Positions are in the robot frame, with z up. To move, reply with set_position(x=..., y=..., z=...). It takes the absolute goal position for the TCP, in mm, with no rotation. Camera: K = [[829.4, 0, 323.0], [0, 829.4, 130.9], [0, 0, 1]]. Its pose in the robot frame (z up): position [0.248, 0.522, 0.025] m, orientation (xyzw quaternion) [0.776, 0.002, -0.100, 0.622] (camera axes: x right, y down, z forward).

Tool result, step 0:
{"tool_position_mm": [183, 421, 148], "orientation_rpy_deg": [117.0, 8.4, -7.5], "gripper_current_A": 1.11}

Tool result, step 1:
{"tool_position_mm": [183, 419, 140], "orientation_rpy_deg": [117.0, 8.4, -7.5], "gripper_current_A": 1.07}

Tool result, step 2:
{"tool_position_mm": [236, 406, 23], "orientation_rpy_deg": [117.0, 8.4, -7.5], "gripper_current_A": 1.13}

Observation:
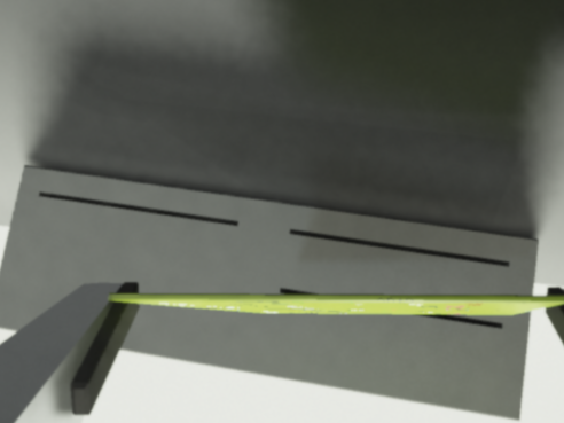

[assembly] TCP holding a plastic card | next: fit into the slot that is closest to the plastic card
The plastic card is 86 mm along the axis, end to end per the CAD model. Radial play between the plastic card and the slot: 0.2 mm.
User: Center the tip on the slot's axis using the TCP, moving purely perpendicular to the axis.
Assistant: set_position(x=236, y=406, z=22)
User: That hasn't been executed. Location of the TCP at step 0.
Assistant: [183, 421, 148]
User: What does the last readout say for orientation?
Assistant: [117.0, 8.4, -7.5]
